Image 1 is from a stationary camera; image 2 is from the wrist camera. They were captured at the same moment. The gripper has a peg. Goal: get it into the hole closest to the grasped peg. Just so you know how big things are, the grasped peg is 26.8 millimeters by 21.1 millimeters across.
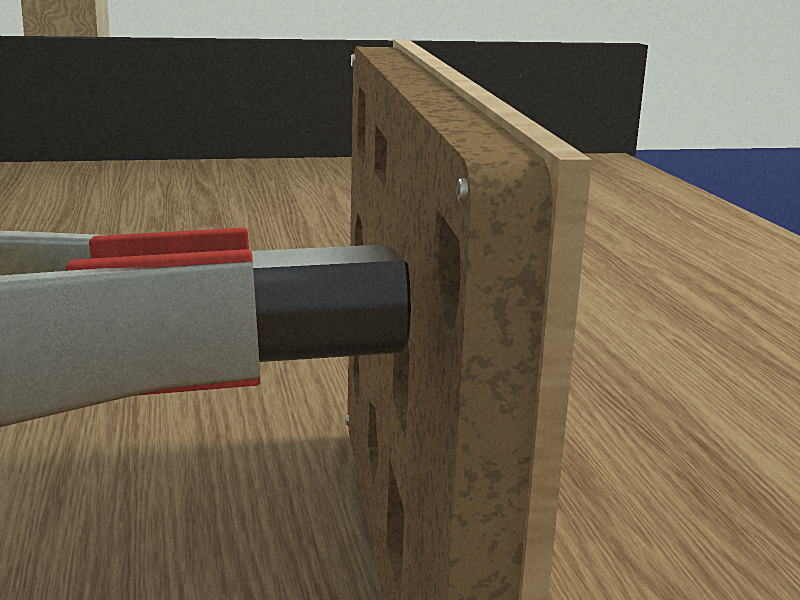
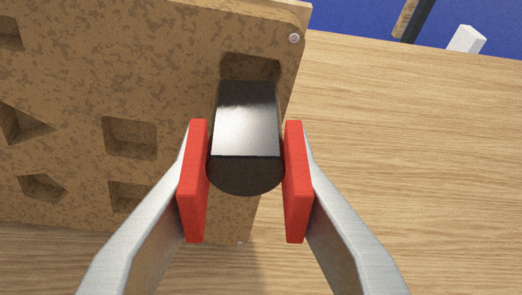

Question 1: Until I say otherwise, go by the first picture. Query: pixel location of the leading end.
(400, 288)

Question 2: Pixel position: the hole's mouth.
(445, 264)

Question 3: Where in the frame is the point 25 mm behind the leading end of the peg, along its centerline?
(278, 295)

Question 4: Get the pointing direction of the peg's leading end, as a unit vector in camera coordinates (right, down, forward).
[0.99, -0.06, 0.15]

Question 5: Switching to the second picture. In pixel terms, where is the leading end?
(247, 95)

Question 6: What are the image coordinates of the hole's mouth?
(250, 73)

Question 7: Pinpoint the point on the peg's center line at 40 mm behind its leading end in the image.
(245, 163)

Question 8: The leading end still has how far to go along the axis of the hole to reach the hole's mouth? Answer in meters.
0.0094 m

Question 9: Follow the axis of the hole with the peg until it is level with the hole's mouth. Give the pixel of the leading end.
(247, 83)

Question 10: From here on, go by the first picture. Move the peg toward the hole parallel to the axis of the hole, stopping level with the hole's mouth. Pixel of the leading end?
(444, 287)

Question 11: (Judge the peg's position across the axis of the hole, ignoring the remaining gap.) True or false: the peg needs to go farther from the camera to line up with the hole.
False

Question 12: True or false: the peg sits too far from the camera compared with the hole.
True

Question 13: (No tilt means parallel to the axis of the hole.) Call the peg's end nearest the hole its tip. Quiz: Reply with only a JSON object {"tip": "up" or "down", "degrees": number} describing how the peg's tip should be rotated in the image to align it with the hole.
{"tip": "down", "degrees": 2}

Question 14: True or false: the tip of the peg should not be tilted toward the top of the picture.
True

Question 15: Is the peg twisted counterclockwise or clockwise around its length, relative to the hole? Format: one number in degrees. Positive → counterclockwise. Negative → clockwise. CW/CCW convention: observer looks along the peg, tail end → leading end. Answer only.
+9

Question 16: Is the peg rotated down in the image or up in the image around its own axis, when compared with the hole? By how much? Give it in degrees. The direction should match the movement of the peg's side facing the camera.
Up, 9°

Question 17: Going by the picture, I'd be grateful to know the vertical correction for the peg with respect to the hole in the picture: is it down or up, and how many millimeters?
Up, 4.7 mm

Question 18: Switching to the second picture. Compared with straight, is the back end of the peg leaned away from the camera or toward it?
Away from the camera

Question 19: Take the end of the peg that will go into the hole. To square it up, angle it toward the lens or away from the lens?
Away from the lens
